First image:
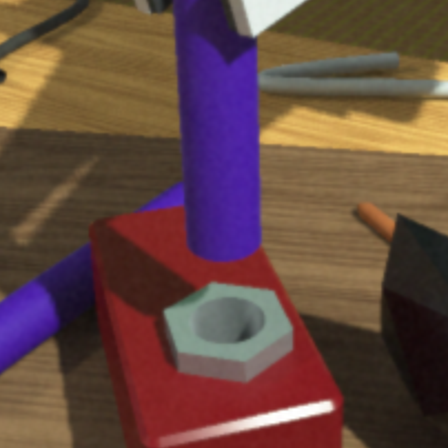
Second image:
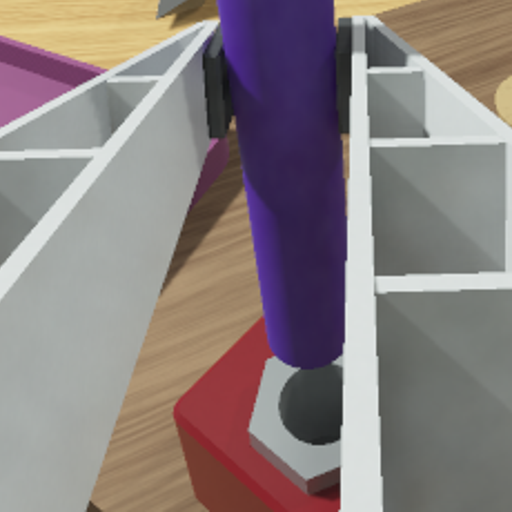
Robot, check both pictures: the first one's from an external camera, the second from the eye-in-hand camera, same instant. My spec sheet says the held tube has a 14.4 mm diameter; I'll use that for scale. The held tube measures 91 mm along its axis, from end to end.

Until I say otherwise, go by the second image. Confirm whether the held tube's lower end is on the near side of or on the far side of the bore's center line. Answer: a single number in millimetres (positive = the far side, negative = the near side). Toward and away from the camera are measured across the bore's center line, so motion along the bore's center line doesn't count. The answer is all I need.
1.2
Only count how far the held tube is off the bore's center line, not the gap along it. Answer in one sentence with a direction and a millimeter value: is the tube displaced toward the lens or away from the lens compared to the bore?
It is displaced 1.2 mm away from the lens.
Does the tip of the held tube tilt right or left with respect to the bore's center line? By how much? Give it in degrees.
0°
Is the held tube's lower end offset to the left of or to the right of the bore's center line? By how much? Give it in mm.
left, 0.6 mm
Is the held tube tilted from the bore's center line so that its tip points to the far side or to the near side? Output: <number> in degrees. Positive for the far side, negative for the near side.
0
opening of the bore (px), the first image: (227, 319)
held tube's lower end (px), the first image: (224, 240)
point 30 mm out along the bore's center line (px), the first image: (222, 189)
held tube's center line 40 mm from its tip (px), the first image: (216, 47)
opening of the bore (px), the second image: (321, 402)
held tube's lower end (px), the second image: (310, 329)
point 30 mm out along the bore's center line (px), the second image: (310, 295)
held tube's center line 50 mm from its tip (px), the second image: (286, 103)
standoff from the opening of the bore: 19.6 mm
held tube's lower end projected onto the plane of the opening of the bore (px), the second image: (317, 396)
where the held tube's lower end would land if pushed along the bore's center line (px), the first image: (227, 324)
